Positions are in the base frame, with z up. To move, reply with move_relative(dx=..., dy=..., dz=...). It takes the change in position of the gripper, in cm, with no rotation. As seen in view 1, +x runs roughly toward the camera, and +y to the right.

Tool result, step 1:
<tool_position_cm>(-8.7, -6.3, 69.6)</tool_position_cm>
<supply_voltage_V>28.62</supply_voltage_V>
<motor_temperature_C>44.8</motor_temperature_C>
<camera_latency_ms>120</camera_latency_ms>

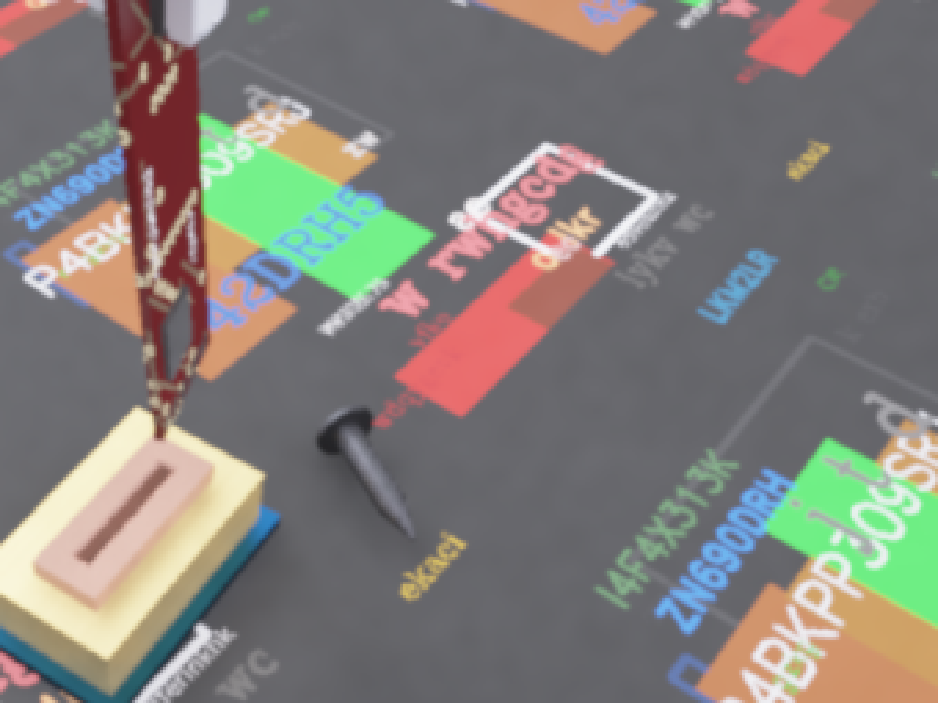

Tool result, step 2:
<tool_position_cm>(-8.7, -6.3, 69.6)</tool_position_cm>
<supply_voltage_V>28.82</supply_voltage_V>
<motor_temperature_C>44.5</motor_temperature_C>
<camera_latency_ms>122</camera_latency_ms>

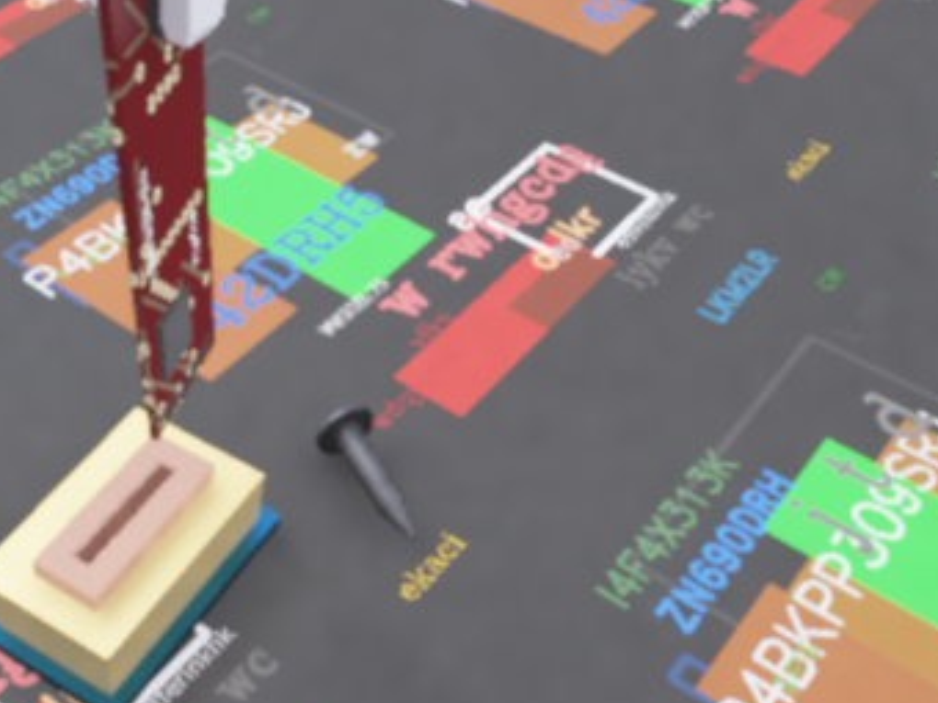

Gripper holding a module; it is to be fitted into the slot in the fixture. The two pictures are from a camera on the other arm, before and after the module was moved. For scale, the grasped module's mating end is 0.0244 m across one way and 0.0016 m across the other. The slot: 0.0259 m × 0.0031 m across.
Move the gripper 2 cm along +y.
move_relative(dx=0.0, dy=2.0, dz=0.0)
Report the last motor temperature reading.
44.5 C
